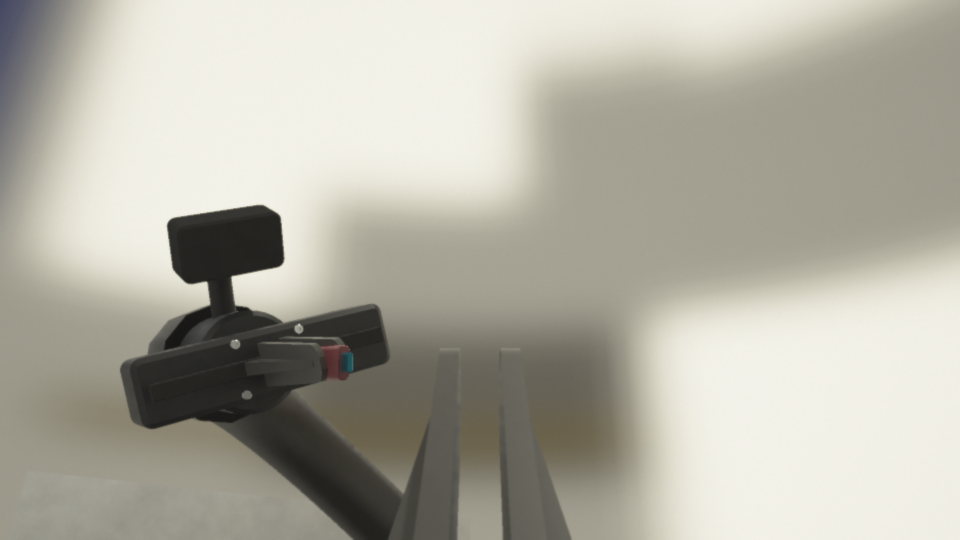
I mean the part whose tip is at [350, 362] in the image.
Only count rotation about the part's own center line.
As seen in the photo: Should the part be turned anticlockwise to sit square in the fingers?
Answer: Yes
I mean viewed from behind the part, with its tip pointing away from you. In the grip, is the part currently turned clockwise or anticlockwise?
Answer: Anticlockwise
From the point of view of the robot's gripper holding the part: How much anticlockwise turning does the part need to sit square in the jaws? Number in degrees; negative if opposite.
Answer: -15
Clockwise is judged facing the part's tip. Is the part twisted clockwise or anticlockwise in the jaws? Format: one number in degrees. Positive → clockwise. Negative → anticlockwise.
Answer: +15
